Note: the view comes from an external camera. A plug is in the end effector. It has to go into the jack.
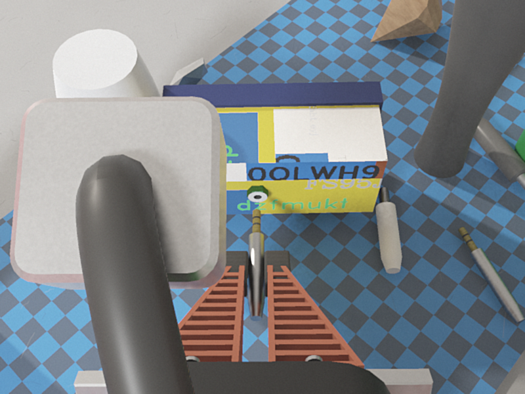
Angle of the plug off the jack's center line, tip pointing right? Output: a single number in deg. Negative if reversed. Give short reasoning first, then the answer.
Tip at (256, 210)
50 mm back along its center line: (256, 314)
If it were straight, that would be at (258, 321)
The difference has a component of 1.9 px left
At about 2.6 px/mm, that's 1.9 / 2.6 = 0.7 mm
Its back end leans asin(0.7 / 50) = 1° that way, so its tip points right
=> 1

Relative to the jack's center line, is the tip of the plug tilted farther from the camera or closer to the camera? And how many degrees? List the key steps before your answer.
If it were straight, the plug would be seen about 59° from end-on
It's seen about 52° from end-on
Its back end leans 59 - 52 = 7° closer to the camera, so its tip points farther from the camera
=> 7° farther

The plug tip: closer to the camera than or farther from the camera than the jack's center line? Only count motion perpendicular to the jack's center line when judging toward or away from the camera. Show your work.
Tip at (256, 210), jack at (257, 197)
Gap along the axis ≈ 8.1 mm
Pushed straight in, it lands at (256, 194)
Its miss has a component of 2.3 px closer to the camera
Scale that way ≈ 1.21 px/mm
Offset = 2.3 / 1.21 = 1.9 mm
=> closer

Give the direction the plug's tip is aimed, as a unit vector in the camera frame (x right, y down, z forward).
[0.00, -0.78, 0.63]

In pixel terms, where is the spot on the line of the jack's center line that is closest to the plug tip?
(257, 212)

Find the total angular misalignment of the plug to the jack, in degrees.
7
